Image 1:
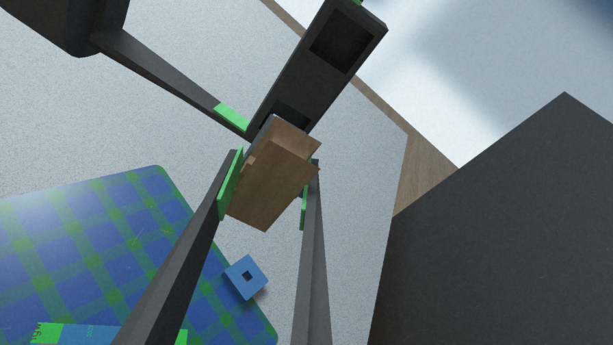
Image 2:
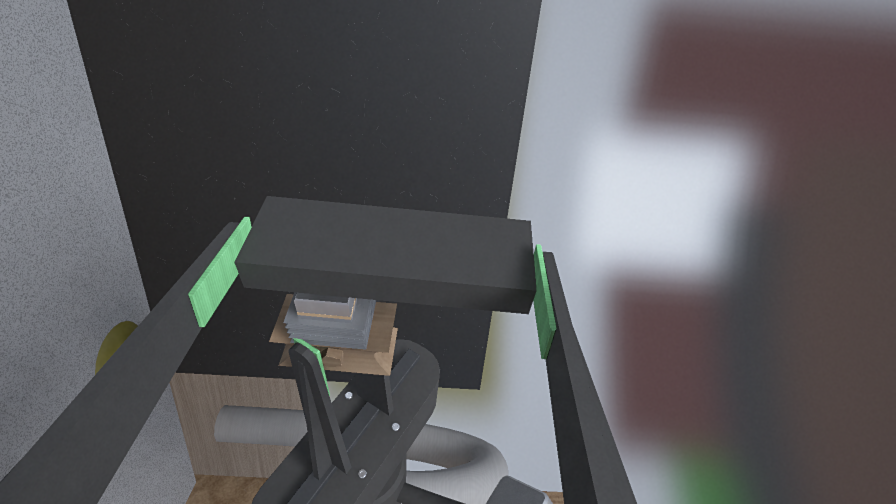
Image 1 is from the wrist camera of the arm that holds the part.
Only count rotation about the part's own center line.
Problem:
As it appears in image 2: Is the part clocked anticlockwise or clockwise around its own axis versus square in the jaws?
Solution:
Anticlockwise
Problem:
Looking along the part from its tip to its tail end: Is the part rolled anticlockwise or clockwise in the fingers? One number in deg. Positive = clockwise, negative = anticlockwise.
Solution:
-27.8
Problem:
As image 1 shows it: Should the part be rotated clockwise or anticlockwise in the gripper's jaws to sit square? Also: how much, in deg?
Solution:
Anticlockwise, 27.8 degrees
